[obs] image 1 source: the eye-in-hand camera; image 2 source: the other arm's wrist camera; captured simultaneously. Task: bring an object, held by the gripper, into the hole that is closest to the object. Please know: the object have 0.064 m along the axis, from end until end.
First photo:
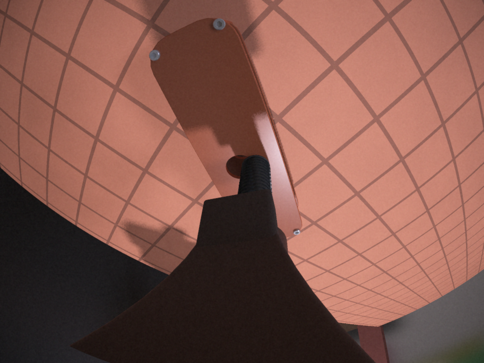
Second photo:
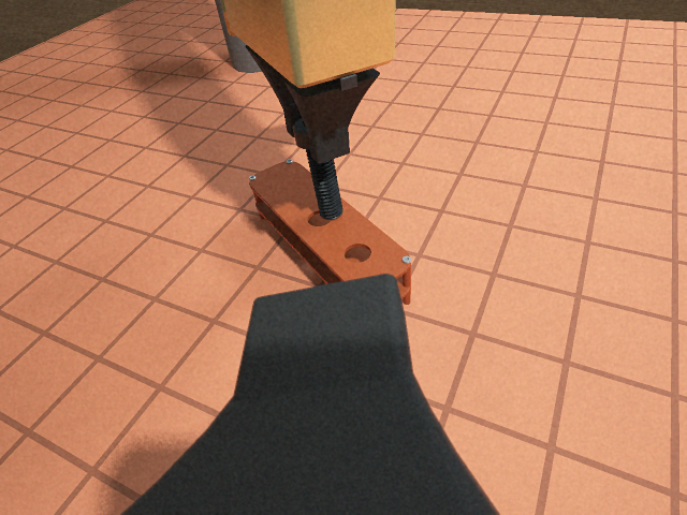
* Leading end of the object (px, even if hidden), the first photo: (256, 167)
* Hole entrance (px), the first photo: (240, 167)
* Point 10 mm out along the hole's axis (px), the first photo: (239, 178)
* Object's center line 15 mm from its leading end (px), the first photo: (255, 182)
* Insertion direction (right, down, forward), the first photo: [0.03, -0.63, 0.77]
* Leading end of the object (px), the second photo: (331, 213)
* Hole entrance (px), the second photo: (319, 218)
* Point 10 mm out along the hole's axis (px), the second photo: (317, 206)
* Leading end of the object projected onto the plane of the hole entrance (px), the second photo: (331, 214)
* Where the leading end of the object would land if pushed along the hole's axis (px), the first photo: (256, 166)
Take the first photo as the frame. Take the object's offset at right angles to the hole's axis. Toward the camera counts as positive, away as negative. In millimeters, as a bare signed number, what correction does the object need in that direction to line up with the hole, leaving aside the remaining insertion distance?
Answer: -1.3
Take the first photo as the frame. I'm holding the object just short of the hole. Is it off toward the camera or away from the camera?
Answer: It's off toward the camera.
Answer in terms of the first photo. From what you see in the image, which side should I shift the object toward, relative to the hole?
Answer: The left
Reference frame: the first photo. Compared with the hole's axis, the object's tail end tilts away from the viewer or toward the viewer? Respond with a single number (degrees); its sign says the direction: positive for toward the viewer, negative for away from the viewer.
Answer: 5
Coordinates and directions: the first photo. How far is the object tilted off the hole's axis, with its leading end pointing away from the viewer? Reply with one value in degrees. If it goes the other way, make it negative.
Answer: 5
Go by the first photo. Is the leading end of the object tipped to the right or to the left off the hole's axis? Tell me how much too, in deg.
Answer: Right, 2°
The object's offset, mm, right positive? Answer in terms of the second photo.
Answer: 8.3 mm
